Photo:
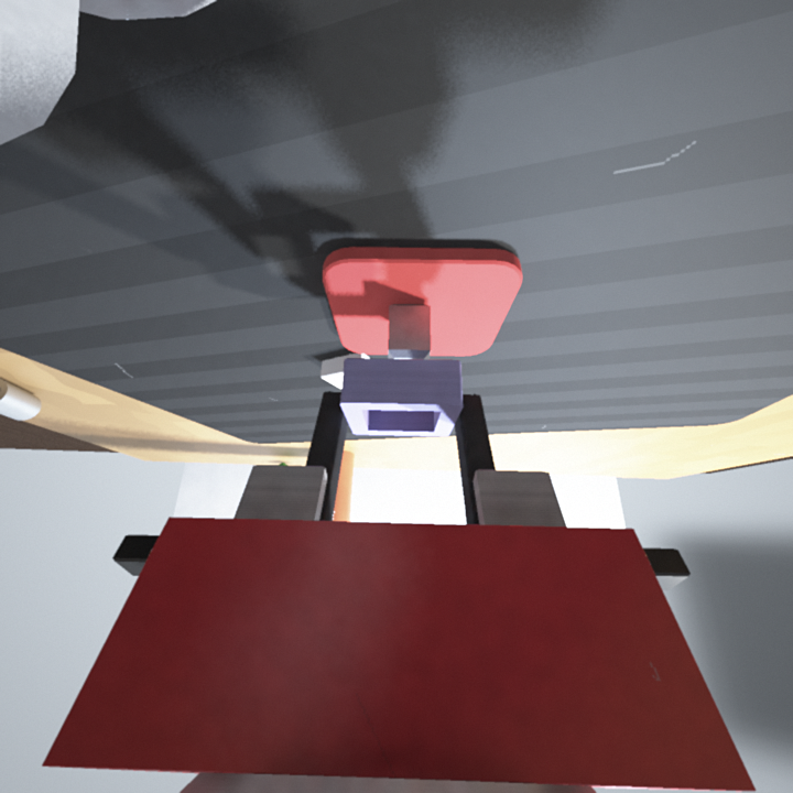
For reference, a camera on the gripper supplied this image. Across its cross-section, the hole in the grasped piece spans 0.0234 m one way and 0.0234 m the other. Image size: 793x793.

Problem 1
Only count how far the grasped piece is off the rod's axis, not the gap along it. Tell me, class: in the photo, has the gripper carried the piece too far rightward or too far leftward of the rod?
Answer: It has carried it too far leftward.

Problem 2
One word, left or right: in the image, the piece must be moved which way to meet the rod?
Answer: right

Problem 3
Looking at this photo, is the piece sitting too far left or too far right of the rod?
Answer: It's sitting too far left.
